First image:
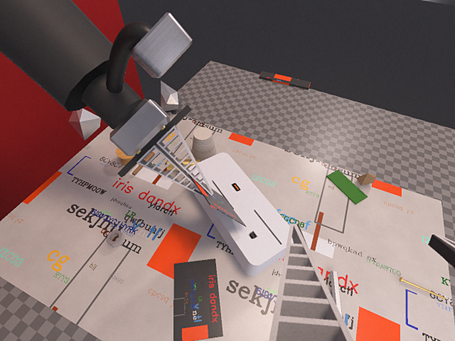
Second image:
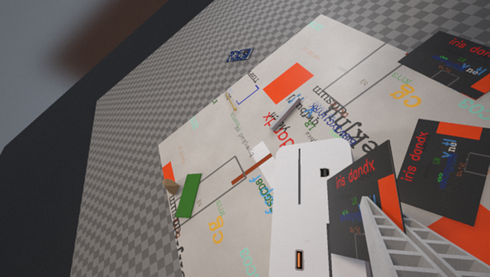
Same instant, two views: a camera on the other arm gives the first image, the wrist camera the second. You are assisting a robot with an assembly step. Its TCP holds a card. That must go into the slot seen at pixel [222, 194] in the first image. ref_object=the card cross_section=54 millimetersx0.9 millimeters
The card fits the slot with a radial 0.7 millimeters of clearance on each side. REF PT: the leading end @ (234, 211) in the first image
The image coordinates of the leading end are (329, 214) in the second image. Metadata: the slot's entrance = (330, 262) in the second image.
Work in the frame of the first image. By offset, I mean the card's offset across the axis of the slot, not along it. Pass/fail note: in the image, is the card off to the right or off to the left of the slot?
Off to the right
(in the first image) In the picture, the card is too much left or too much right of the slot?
Too much right
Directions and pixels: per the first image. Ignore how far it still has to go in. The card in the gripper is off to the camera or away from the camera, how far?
To the camera, 28.2 mm.
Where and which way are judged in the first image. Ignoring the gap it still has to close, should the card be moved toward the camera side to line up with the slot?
No
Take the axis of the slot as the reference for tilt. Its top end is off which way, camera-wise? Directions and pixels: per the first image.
Toward the camera.
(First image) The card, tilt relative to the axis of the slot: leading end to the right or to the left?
Right
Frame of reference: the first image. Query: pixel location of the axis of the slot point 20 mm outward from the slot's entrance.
(222, 185)
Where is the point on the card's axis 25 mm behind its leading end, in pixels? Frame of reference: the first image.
(225, 205)
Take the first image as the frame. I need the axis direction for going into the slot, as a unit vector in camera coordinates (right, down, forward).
[-0.03, 0.62, 0.78]
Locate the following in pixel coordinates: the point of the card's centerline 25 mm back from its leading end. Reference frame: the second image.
(341, 211)
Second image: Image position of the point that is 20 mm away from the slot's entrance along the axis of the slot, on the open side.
(323, 260)
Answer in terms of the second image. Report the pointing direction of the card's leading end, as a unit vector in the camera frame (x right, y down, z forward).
[0.00, 0.37, 0.93]
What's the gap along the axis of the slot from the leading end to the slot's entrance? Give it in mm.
Can't tell exactly at this size: about 0 to 12 mm. A closer look would settle it.
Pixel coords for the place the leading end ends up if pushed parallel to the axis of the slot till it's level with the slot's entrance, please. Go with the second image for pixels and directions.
(330, 216)
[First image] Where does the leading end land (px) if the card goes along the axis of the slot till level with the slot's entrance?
(234, 213)
